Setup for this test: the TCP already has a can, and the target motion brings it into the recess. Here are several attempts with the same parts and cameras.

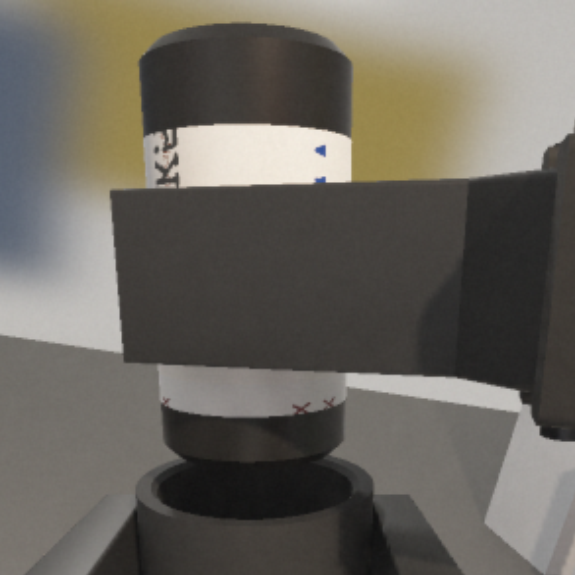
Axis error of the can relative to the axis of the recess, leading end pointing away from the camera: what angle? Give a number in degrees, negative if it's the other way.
0

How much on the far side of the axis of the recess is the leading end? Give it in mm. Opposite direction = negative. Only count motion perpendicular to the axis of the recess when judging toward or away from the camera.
0.0
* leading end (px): [254, 446]
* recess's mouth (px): [255, 480]
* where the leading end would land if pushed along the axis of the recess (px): [255, 480]

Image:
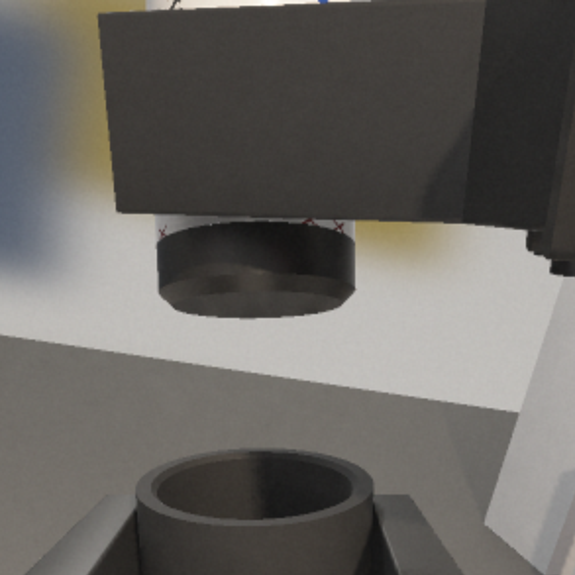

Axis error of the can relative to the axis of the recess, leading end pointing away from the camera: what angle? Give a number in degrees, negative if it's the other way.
-13

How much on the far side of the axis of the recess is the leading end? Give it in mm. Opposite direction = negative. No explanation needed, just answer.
-2.1
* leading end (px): [258, 306]
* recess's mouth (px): [255, 480]
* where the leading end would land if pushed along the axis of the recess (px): [261, 484]

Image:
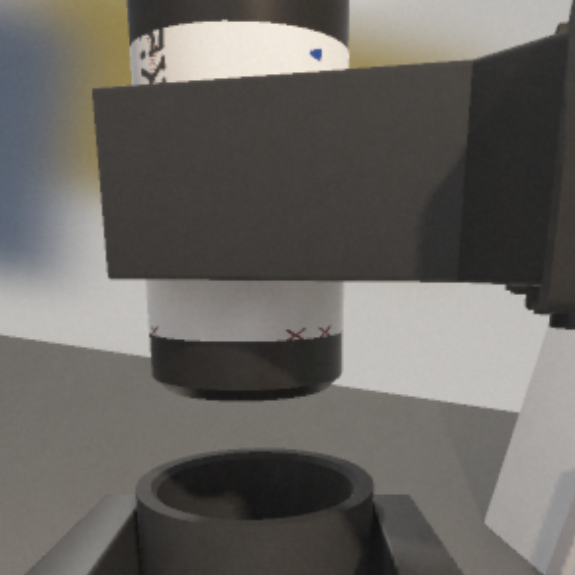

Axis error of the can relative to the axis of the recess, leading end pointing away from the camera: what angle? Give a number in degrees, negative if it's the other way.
0

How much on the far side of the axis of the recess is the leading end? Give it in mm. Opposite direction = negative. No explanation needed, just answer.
-1.3
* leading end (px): [248, 384]
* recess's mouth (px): [255, 480]
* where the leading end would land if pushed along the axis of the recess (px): [250, 483]

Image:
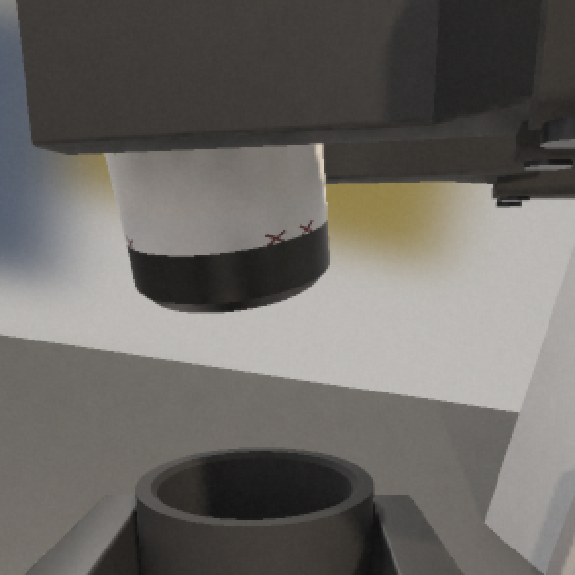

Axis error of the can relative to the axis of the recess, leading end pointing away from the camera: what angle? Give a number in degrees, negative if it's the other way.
15

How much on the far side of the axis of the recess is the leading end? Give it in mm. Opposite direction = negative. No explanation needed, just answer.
1.0
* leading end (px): [234, 283]
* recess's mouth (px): [255, 480]
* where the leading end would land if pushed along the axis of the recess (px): [240, 479]

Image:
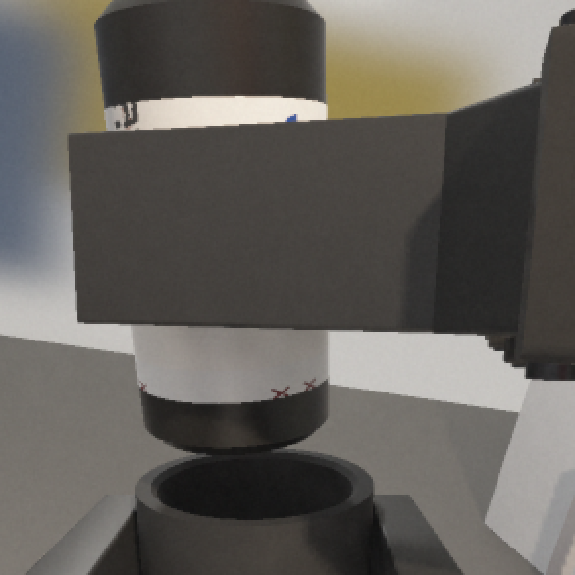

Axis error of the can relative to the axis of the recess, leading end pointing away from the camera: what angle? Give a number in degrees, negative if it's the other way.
5

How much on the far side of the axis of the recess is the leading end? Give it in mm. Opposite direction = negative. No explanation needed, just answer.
-0.4
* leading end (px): [238, 425]
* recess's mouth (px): [255, 480]
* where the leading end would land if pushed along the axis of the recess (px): [239, 481]

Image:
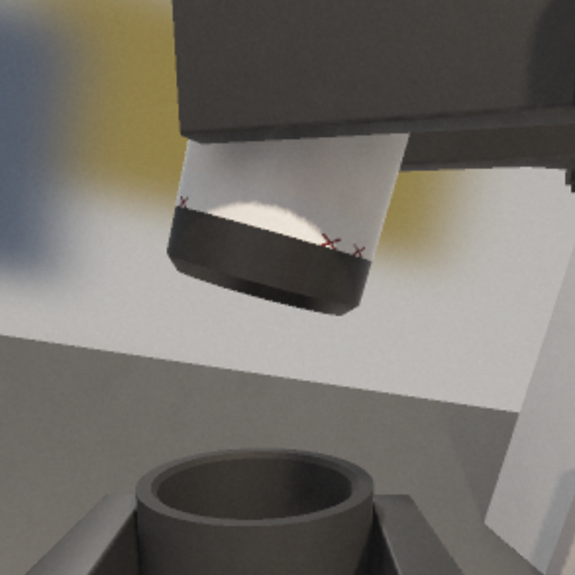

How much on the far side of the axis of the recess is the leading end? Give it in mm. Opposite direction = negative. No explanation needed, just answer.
-2.0
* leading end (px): [261, 292]
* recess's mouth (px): [255, 480]
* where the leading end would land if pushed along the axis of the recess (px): [264, 484]

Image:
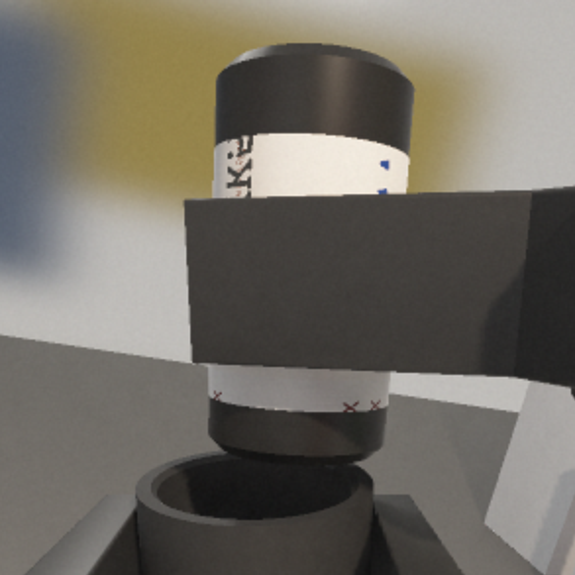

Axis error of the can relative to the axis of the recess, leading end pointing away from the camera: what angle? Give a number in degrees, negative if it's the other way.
-4

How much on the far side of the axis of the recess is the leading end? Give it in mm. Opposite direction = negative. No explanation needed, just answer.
2.6
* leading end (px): [295, 447]
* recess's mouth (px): [255, 480]
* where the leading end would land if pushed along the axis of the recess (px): [295, 475]

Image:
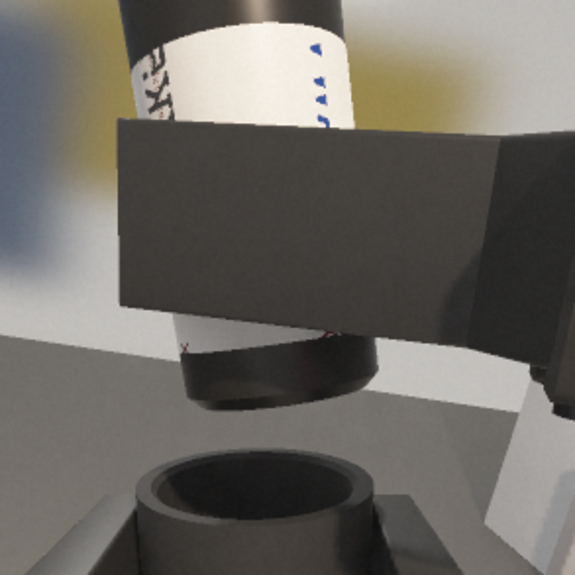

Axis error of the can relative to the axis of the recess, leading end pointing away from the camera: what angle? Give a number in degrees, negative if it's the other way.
-4

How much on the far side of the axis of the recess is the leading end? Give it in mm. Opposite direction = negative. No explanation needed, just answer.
-4.6
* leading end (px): [284, 394]
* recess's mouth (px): [255, 480]
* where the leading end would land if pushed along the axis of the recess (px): [284, 489]
